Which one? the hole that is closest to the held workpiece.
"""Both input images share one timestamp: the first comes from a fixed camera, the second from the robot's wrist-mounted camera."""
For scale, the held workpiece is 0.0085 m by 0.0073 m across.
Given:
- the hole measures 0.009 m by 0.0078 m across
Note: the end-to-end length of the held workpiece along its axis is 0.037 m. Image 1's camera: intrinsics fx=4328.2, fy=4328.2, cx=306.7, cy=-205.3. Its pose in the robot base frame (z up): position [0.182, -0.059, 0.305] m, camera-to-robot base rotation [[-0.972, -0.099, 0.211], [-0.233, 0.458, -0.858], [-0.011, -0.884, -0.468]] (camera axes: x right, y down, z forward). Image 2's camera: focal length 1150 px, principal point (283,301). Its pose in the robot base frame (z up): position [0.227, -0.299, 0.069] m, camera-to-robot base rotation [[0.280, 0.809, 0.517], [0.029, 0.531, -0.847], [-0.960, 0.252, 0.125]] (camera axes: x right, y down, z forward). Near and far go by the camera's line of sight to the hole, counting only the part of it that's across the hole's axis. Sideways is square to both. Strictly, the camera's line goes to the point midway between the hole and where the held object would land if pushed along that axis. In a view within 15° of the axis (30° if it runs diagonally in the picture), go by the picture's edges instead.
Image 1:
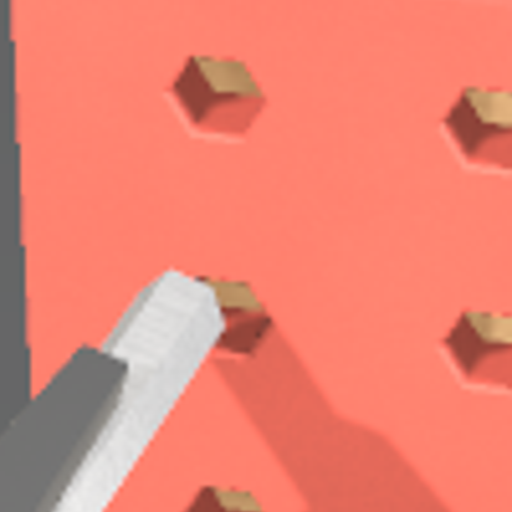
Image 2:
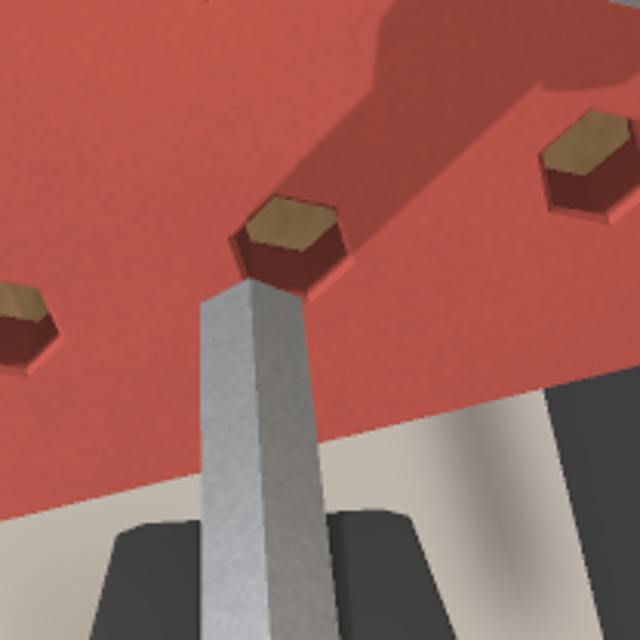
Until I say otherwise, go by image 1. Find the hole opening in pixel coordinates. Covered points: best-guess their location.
(222,318)
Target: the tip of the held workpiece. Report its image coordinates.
(184,305)
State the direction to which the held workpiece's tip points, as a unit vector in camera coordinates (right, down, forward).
[0.34, -0.44, 0.83]
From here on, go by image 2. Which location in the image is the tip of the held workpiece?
(252,319)
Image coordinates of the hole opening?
(292,250)
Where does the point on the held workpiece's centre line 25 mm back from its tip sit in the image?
(267,596)
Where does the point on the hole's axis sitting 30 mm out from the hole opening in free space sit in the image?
(312,527)
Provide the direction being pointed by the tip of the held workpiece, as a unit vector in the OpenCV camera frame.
[-0.06, -0.62, 0.78]
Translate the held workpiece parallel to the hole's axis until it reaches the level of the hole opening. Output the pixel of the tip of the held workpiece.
(251,289)
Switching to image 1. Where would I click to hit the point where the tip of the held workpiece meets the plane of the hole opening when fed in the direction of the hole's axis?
(196,280)
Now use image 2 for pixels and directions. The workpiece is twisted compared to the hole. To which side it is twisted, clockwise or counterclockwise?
Clockwise
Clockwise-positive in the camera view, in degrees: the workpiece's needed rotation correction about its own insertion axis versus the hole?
-14°
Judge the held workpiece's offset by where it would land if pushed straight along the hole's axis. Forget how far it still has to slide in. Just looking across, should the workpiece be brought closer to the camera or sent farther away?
closer
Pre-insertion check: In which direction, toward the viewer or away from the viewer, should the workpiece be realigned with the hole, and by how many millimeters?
Toward the viewer, 3 mm
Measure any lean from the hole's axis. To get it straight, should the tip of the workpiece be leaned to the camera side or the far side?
Lean it 6° to the far side.
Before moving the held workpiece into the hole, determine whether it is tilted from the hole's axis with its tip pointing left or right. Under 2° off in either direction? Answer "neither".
neither
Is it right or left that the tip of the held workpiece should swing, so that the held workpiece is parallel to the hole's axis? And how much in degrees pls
Right, 1°
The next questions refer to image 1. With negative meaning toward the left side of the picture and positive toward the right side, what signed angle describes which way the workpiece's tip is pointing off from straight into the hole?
+6°
